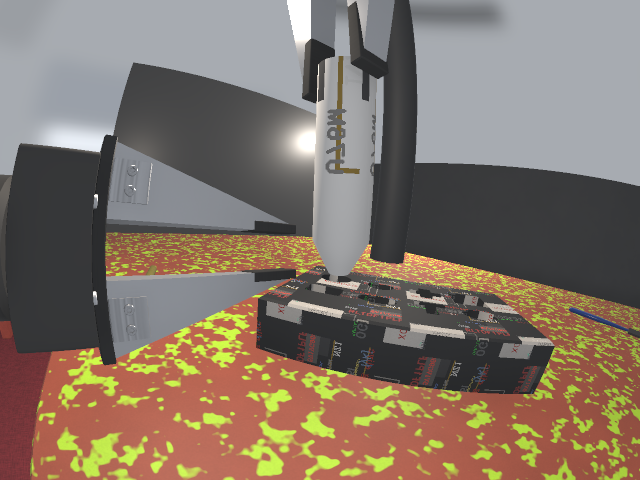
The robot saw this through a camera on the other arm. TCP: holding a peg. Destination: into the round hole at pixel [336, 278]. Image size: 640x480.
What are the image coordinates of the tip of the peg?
(338,271)
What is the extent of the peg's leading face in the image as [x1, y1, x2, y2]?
[328, 268, 349, 276]
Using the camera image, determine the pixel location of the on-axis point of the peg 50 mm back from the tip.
(345,145)
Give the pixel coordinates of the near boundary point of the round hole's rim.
(335,282)
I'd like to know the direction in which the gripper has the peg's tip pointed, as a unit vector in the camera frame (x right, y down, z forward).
[-0.03, 0.96, 0.27]
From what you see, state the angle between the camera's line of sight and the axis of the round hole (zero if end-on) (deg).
75.9 deg
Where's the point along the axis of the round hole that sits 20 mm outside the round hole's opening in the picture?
(340,252)
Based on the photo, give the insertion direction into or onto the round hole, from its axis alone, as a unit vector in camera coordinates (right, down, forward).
[-0.12, 0.98, 0.13]
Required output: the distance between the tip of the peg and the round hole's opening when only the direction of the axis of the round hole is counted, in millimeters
24.3 mm
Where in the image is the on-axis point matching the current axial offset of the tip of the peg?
(340,246)
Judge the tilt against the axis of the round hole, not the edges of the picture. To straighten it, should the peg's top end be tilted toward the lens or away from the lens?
Away from the lens, 8.9 degrees.
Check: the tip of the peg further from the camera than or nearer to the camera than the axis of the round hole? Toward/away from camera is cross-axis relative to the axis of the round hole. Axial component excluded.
Nearer
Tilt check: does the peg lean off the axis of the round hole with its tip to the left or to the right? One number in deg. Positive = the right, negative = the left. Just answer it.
4.0
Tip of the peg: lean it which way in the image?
Left
